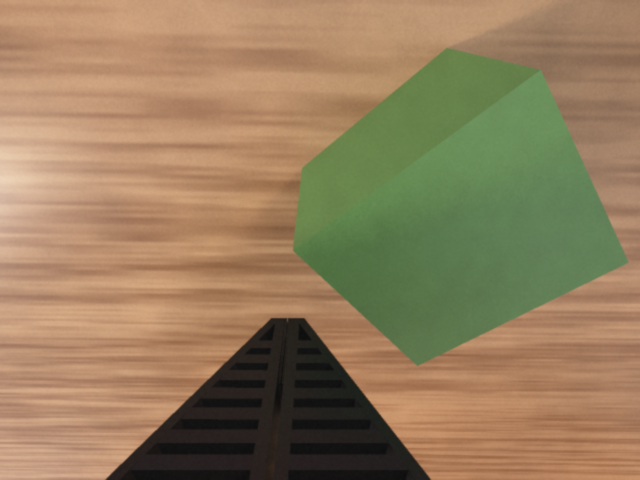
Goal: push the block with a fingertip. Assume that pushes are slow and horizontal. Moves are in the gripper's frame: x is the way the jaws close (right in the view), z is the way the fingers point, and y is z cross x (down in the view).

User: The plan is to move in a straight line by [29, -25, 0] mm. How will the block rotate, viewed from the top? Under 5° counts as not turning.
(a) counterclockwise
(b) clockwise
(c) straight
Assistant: c
